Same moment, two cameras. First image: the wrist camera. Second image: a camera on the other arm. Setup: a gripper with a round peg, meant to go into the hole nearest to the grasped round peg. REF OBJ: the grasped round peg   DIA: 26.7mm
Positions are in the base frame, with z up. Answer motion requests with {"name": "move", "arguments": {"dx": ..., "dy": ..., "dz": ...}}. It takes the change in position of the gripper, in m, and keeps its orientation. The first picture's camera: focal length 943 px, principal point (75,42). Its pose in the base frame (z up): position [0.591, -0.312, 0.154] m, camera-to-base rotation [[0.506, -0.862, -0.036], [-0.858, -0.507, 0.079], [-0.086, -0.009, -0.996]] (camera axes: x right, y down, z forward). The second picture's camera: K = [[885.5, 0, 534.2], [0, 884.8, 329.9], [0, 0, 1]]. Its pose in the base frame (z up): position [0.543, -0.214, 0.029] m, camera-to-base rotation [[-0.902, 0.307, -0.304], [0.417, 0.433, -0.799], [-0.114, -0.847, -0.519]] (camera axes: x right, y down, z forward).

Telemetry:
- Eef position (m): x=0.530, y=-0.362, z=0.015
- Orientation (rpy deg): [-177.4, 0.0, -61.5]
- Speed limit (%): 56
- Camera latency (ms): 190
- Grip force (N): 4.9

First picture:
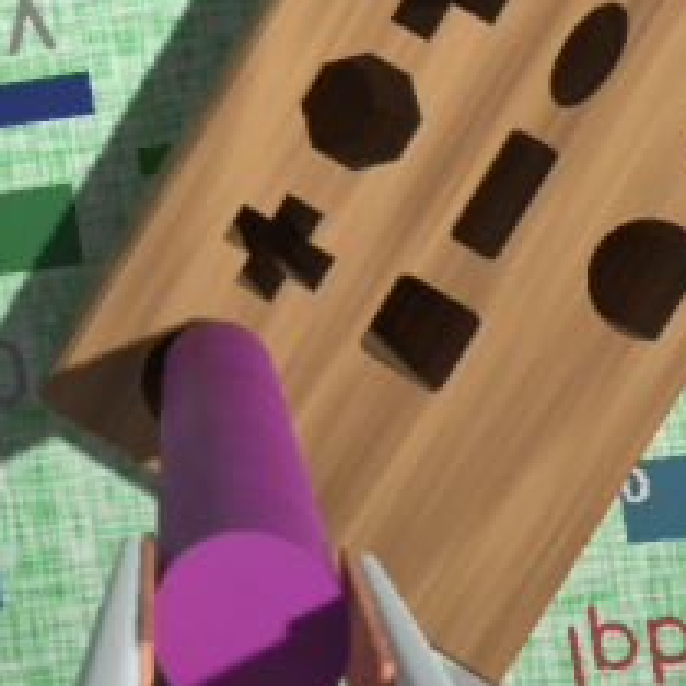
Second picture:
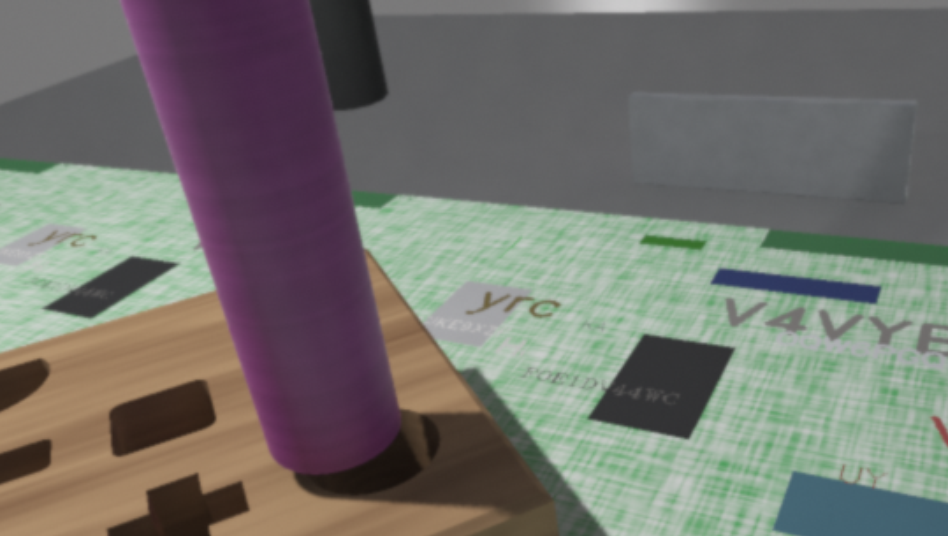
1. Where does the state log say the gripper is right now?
x=0.530, y=-0.362, z=0.015

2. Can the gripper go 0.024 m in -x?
{"name": "move", "arguments": {"dx": -0.024, "dy": 0.000, "dz": 0.000}}

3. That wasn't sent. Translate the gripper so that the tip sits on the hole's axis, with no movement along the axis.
{"name": "move", "arguments": {"dx": -0.006, "dy": 0.002, "dz": 0.000}}
